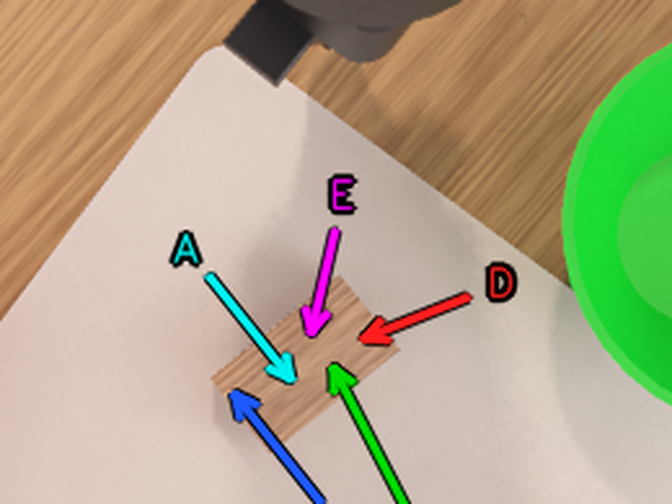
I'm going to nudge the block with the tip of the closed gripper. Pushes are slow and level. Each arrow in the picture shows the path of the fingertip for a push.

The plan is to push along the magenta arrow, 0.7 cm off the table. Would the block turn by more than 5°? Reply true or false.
true
